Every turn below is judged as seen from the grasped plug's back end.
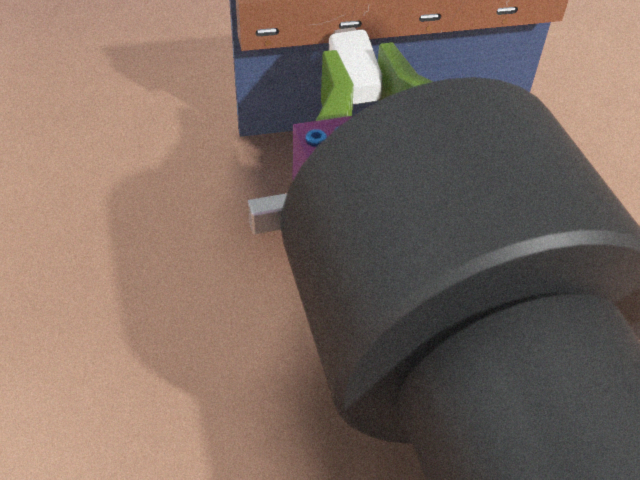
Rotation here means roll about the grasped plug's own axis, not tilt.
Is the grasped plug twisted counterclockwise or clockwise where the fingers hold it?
Counterclockwise
